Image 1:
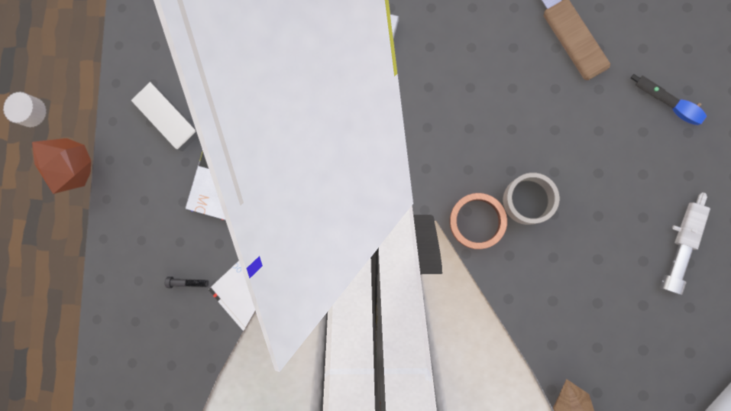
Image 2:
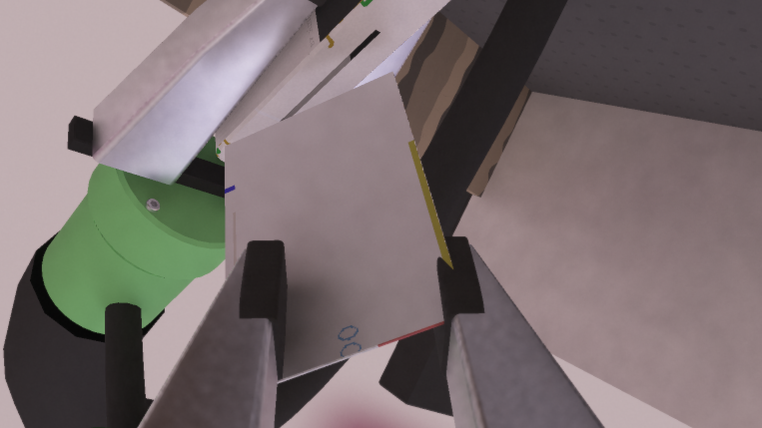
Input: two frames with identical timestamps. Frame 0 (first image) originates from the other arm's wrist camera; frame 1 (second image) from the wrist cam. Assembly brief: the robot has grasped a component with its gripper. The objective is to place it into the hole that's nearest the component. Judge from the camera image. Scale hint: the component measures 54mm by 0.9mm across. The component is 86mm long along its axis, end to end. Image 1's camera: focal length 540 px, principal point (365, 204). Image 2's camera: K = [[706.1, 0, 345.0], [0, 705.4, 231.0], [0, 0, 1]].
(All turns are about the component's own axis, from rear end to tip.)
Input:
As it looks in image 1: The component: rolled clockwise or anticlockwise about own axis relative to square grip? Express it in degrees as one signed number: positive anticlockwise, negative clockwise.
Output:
+23.4

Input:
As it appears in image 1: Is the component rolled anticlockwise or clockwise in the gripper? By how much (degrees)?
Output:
Anticlockwise, 23.4°
